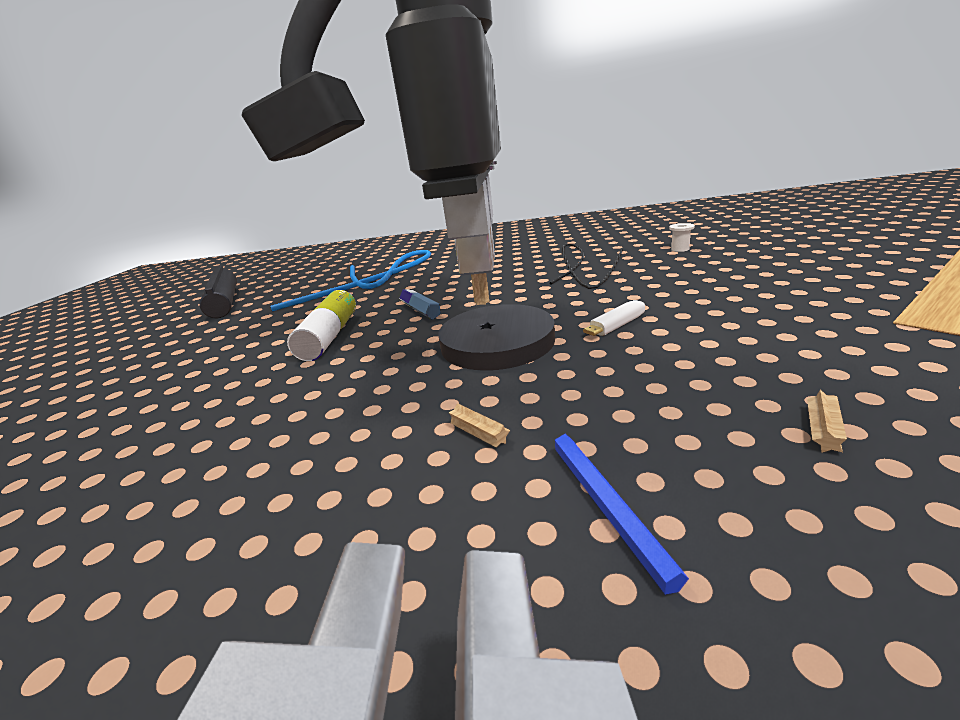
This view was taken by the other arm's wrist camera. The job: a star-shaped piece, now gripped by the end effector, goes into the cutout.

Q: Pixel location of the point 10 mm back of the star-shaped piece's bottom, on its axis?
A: (479, 286)
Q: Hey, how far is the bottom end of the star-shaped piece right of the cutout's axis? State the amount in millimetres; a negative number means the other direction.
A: -1
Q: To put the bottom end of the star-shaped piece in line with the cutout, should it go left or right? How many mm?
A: 1 mm right
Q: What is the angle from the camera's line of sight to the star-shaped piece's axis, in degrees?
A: 76
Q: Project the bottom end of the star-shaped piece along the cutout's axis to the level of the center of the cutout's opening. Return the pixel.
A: (483, 318)
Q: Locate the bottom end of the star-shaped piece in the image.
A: (481, 303)
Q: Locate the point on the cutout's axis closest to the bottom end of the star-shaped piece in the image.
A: (484, 310)
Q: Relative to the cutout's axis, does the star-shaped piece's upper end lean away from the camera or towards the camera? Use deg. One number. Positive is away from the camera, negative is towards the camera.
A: 6
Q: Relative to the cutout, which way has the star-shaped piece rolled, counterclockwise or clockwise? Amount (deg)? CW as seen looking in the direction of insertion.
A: Hard to tell from this view: probably between 11° clockwise and 20° counterclockwise. I'd look again from closer, or from another side.
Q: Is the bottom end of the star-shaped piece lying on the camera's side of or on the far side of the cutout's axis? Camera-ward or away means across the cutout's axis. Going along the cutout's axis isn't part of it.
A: Far side
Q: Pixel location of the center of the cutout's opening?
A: (486, 325)
